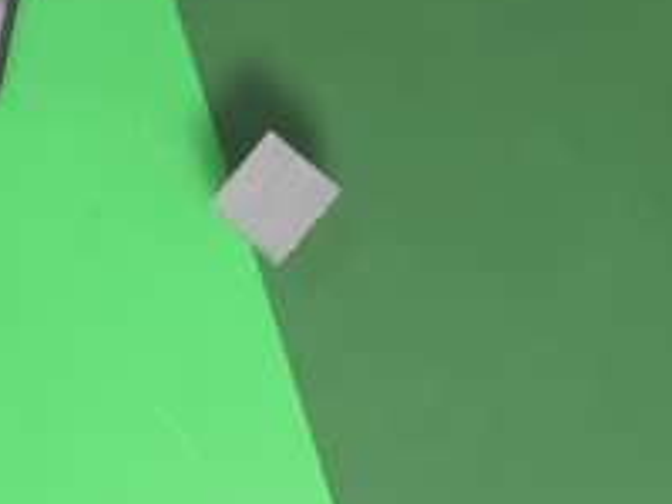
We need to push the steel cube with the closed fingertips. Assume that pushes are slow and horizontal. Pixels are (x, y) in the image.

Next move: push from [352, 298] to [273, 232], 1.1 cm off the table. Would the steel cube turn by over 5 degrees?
Yes
